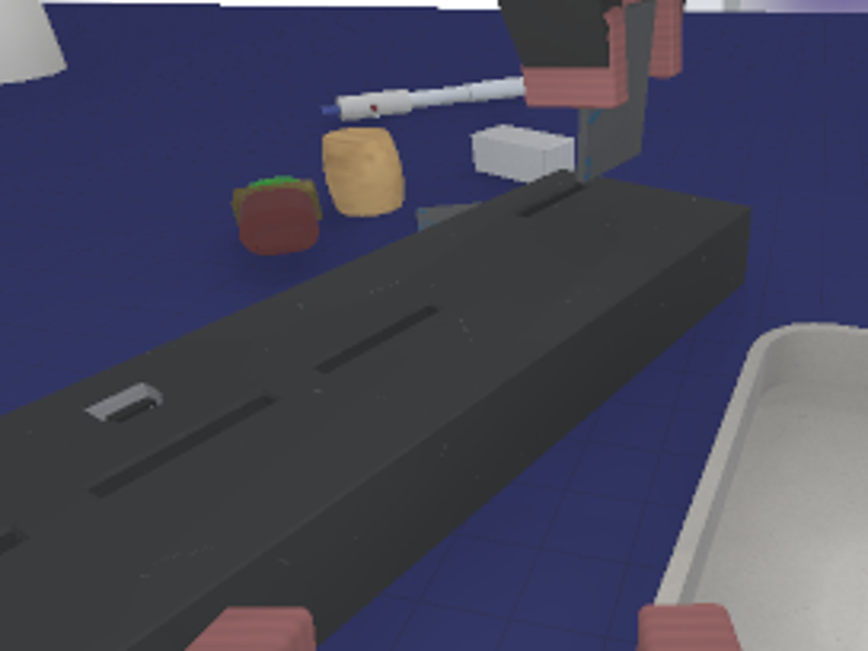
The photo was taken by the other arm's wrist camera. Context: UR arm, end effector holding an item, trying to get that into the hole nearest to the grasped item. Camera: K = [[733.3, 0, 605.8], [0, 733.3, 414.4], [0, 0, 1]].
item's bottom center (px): [609, 167]
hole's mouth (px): [554, 198]
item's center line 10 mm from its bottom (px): [613, 121]
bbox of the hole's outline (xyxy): [514, 182, 590, 216]
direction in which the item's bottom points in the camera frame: [-0.08, 0.77, 0.63]
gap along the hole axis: 9.7 mm
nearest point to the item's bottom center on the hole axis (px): [551, 157]
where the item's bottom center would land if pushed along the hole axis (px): [610, 209]

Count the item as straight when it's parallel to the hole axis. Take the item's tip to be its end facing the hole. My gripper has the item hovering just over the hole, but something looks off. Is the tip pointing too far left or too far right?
Too far left.

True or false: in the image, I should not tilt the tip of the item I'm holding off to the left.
True

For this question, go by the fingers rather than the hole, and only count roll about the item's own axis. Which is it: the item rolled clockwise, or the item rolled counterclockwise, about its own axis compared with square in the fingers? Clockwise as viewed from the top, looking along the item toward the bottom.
clockwise

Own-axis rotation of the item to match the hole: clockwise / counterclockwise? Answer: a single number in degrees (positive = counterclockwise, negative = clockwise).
-2

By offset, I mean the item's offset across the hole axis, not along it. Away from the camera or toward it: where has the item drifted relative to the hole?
Toward it

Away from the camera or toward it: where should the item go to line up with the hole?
Away from it

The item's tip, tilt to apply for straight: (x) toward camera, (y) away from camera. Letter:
x
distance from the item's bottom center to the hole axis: 15.7 mm
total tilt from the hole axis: 7 deg
